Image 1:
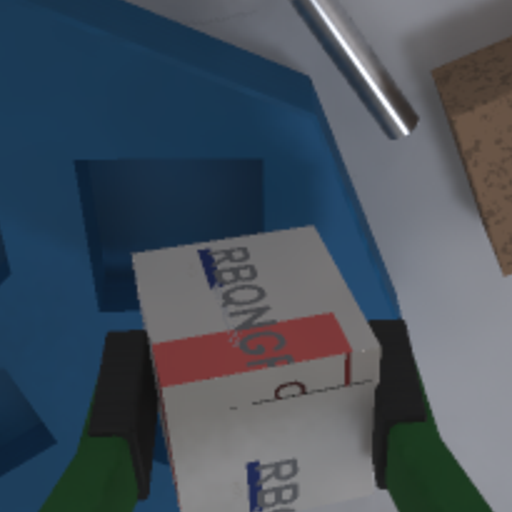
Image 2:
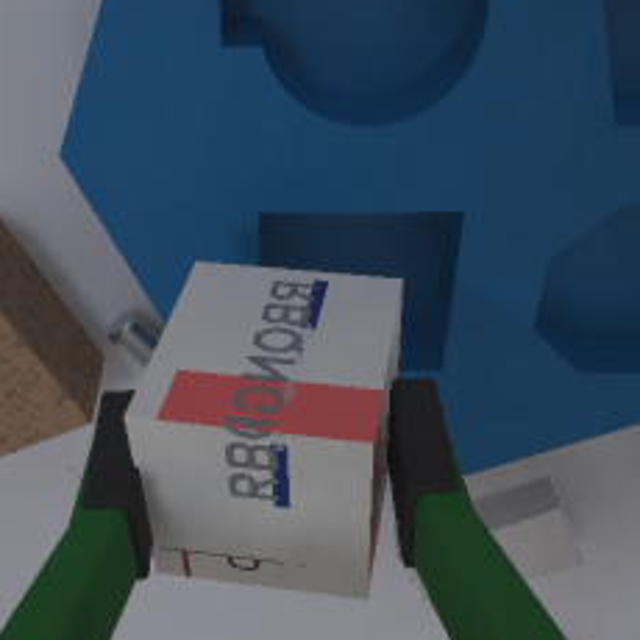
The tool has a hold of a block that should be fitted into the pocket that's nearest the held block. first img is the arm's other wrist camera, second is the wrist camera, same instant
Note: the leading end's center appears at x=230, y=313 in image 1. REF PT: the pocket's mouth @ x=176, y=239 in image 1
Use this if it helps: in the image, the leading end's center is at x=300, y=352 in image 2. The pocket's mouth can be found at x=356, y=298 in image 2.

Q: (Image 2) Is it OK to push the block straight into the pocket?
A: No. Swing the block's tail end 12.4° to the right, pivoting on its leading end. Move the block 1.22 cm to the right and 0.54 cm away from the viewer. Then slide it straight in.
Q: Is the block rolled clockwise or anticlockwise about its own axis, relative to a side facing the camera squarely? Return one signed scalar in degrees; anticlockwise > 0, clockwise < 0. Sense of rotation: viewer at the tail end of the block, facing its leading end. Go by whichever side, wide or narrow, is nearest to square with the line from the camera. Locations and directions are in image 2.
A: 13.9
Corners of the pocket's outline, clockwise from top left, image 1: x=73, y=159, x=263, y=158, x=265, y=309, x=98, y=311
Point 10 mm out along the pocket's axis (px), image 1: x=173, y=264
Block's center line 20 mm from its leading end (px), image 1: x=251, y=372
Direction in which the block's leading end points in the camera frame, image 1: [-0.26, -0.61, 0.74]
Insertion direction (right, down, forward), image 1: [-0.05, -0.64, 0.76]
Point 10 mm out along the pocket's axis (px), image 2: x=360, y=326
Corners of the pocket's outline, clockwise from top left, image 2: x=258, y=213, x=464, y=211, x=442, y=371, x=262, y=374
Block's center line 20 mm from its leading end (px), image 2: x=280, y=423
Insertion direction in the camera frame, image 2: [-0.05, -0.68, 0.73]
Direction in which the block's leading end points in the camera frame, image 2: [0.17, -0.68, 0.72]
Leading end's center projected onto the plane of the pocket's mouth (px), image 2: x=296, y=282
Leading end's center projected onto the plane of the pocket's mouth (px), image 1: x=232, y=254
